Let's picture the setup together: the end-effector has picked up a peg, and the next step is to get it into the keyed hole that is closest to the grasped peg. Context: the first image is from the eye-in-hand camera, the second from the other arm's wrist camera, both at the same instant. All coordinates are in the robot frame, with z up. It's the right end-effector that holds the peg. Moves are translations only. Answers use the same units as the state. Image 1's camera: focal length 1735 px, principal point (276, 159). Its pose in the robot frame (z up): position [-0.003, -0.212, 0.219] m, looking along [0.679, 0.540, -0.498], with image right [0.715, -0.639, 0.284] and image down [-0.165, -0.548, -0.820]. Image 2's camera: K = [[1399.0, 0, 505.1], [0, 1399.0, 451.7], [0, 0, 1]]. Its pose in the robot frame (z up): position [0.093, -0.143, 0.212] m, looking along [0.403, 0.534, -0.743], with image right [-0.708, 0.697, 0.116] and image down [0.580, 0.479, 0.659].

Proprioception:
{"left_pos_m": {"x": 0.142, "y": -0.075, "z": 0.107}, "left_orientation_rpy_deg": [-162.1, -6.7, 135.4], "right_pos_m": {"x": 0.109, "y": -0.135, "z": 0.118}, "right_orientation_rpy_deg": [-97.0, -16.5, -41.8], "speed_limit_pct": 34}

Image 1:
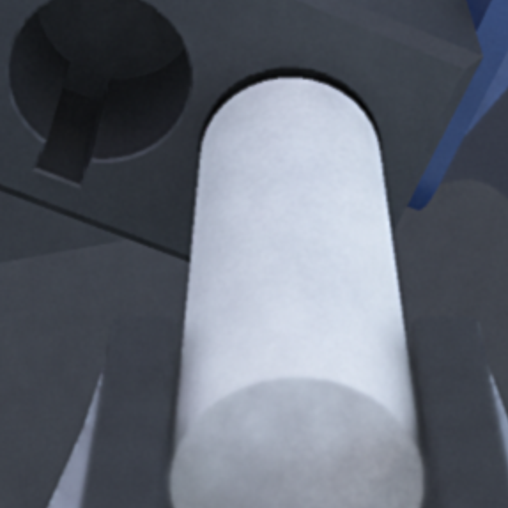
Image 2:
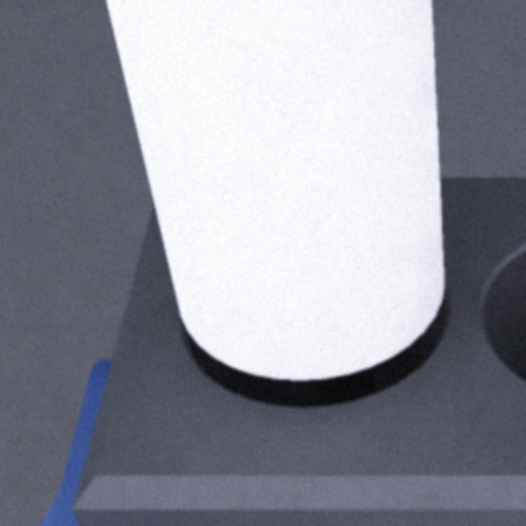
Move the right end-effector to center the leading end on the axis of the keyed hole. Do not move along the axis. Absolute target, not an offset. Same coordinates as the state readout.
{"x": 0.109, "y": -0.135, "z": 0.118}
